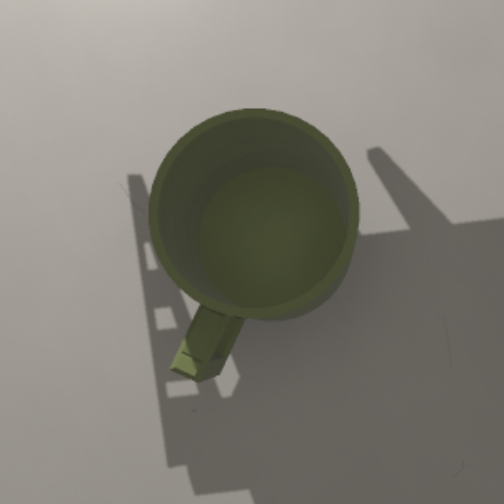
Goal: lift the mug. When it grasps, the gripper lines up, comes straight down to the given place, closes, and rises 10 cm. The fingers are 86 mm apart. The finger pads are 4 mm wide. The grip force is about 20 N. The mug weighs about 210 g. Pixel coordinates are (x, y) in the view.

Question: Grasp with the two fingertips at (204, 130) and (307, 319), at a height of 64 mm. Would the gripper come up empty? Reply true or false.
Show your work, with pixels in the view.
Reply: Way in: clear.
The fingers overlap it by 27 mm from their tips.
Width at the pads: 75 mm
Once gripped, the pads press on it head-on.
Weight: about 210 g
Center of mass: (260, 243), 3 mm horizontally from the middle of where it's gripped
The pads can hold that.
Answer: false
